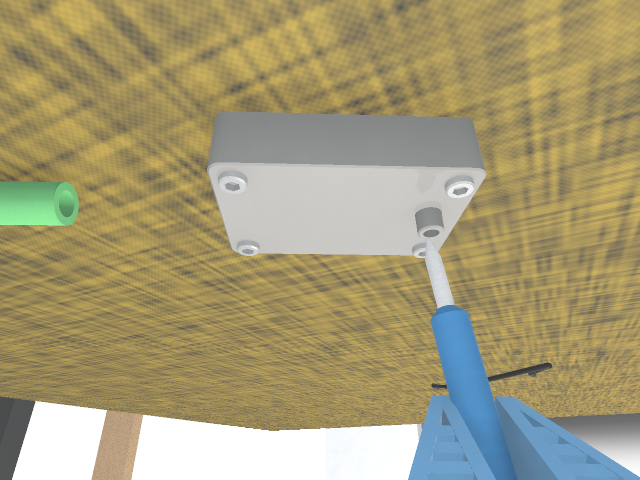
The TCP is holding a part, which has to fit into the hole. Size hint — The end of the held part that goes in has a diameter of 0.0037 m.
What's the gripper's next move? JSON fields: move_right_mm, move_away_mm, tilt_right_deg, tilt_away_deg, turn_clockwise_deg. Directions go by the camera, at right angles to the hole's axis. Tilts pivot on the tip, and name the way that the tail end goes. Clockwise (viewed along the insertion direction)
{"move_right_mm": 1.1, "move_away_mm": 5.0, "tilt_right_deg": -6, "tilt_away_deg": -2, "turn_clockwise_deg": 0}
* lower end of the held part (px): (427, 237)
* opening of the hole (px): (431, 233)
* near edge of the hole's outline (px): (430, 229)
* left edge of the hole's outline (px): (423, 234)
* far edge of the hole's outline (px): (431, 237)
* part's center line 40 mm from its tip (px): (476, 416)
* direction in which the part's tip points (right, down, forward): [-0.12, -0.87, 0.48]
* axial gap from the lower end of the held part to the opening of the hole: 3.7 mm
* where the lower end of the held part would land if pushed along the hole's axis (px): (425, 224)
